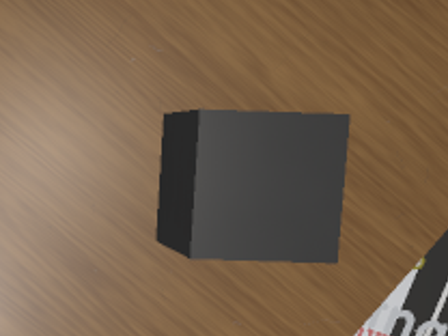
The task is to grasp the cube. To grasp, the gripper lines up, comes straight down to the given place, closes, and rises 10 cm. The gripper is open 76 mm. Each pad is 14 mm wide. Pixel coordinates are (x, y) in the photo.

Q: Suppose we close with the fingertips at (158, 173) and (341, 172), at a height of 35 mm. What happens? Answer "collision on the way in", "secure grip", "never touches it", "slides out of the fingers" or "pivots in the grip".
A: secure grip
